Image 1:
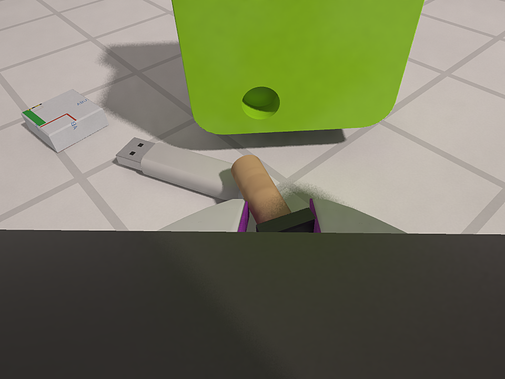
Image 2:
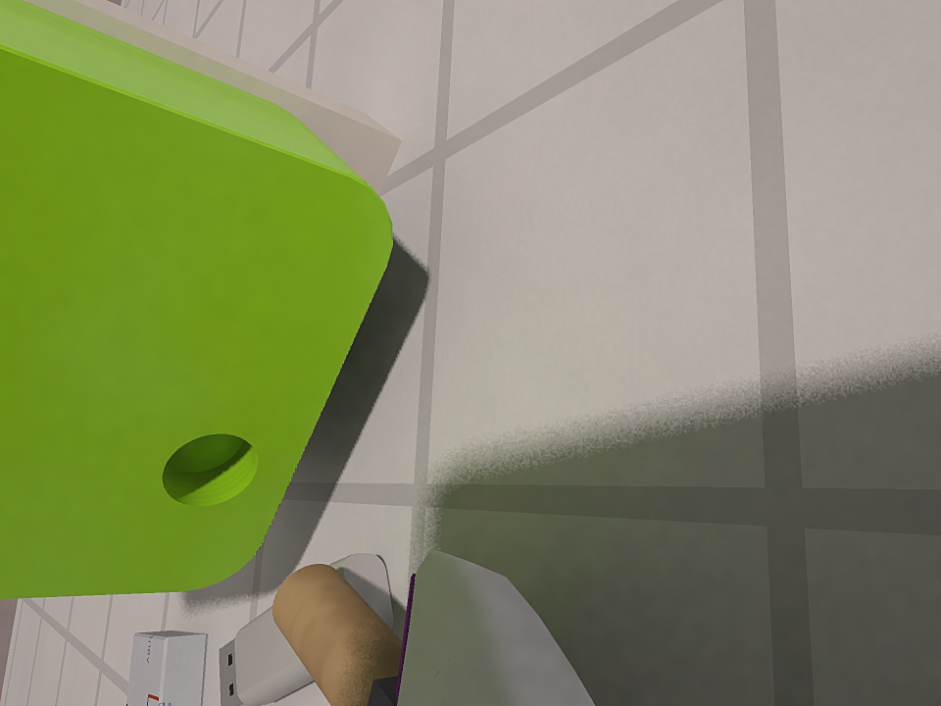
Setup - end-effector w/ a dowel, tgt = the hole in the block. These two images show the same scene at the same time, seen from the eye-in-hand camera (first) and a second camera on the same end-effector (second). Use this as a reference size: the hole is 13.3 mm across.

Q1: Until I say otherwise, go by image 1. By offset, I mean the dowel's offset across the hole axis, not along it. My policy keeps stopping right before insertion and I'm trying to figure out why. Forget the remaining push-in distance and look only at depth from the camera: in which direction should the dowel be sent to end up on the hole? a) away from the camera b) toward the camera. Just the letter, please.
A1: b
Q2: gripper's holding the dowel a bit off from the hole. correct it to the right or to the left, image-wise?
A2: to the right
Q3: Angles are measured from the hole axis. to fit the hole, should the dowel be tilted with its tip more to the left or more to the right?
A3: right
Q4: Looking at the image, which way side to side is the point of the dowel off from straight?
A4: Left
